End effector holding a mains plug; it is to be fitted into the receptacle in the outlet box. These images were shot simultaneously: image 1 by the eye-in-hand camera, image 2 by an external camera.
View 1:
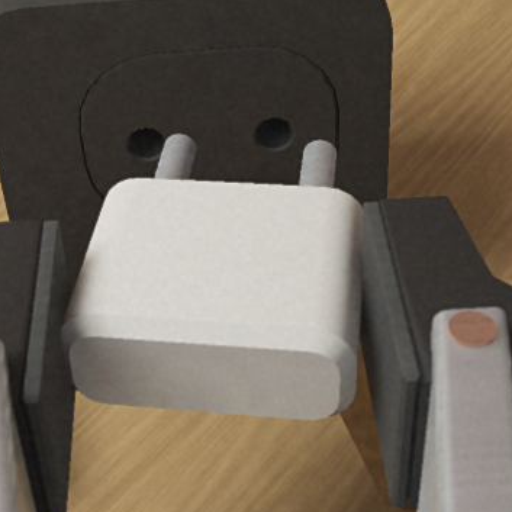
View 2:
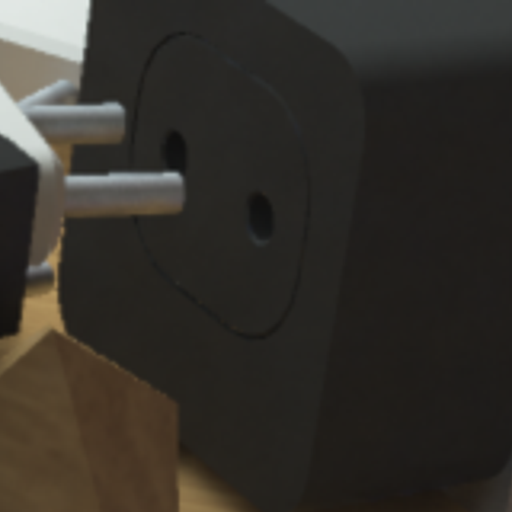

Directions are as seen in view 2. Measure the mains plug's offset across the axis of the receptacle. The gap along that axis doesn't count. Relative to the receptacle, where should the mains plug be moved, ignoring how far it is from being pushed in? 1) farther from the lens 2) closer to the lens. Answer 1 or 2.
1
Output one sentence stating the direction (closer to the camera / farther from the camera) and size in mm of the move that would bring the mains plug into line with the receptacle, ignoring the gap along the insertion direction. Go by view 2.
Move it 8 mm farther from the camera.
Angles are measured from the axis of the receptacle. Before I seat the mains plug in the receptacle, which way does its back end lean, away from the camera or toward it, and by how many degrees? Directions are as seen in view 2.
Away from the camera, by 9 degrees.
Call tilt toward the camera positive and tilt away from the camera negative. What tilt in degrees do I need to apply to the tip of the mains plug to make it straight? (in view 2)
-9°
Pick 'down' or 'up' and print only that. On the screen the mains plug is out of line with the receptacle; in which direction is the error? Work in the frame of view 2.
up
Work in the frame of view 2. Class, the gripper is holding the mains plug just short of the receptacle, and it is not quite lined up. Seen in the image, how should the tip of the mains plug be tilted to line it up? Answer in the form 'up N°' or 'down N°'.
up 5°
